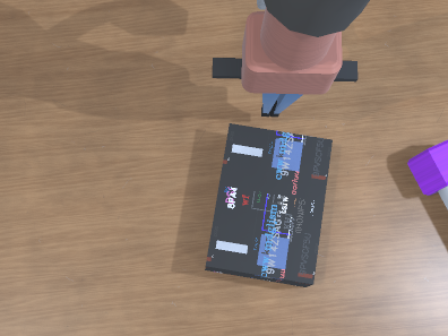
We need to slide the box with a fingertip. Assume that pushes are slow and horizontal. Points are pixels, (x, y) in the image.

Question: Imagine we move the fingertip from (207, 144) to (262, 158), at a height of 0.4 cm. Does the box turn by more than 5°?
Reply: Yes.
